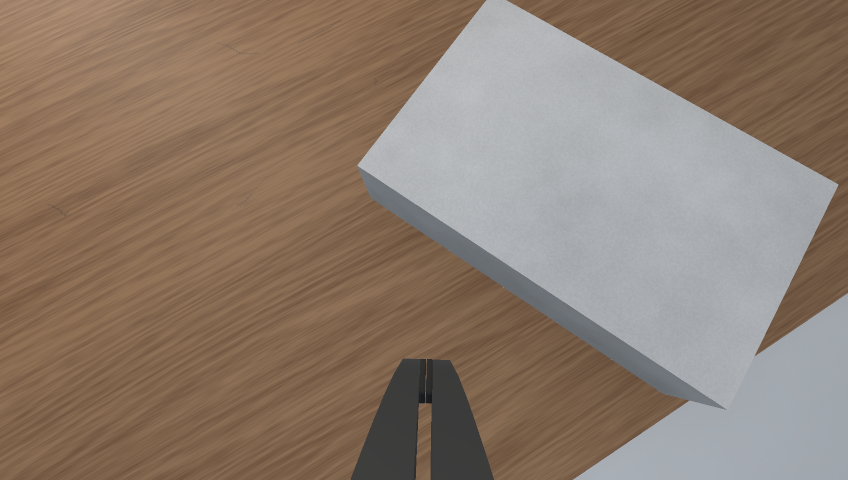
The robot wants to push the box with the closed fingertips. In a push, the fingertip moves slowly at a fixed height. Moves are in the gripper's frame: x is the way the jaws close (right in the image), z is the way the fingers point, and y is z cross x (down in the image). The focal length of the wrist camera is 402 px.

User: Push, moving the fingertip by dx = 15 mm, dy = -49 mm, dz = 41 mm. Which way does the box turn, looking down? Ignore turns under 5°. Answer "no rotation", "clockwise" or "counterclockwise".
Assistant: clockwise

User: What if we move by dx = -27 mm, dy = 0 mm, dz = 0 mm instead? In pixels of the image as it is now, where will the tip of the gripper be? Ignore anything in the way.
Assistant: [345, 360]

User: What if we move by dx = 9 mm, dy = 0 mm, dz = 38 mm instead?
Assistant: [450, 298]
